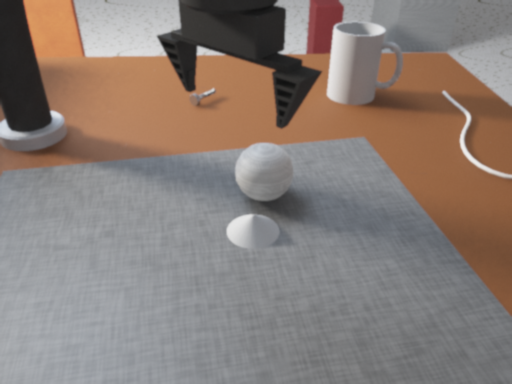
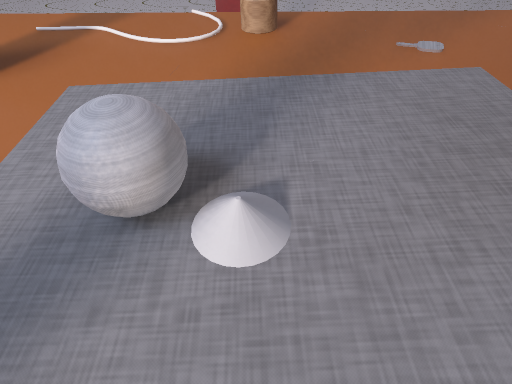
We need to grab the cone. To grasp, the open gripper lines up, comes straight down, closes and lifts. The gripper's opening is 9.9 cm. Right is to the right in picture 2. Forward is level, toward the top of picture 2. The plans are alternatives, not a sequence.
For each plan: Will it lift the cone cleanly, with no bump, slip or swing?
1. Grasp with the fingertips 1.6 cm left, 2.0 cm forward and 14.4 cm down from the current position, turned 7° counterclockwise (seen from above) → No
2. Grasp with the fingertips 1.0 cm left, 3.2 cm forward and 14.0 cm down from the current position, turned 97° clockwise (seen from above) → No
